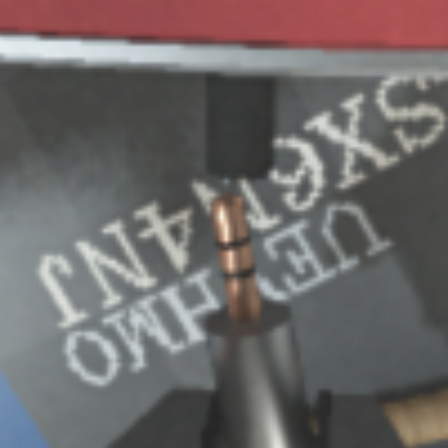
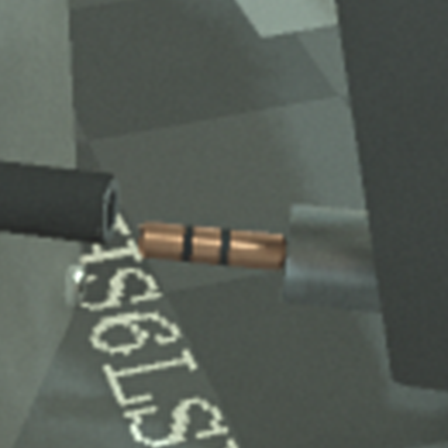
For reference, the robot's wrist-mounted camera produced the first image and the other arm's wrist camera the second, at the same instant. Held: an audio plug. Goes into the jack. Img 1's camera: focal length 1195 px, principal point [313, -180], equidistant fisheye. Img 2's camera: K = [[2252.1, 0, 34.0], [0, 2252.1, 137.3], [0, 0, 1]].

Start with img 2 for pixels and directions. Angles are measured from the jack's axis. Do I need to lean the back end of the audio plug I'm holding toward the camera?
Yes.
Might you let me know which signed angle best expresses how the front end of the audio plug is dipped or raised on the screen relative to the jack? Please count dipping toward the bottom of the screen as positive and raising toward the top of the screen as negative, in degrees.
+2°
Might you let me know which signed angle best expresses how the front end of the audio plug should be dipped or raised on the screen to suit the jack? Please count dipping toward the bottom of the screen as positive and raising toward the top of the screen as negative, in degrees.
-2°
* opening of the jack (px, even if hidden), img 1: [239, 173]
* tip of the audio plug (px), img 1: [225, 197]
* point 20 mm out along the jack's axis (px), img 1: [238, 354]
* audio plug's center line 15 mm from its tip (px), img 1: [248, 326]
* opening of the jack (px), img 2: [110, 209]
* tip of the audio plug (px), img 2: [138, 239]
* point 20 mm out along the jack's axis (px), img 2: [317, 235]
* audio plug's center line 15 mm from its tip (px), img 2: [296, 254]
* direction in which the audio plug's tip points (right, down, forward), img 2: [-0.99, -0.09, 0.09]
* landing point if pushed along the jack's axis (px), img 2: [107, 235]
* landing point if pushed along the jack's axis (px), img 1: [225, 168]
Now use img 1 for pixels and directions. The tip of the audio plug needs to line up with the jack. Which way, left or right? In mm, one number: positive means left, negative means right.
-1.5
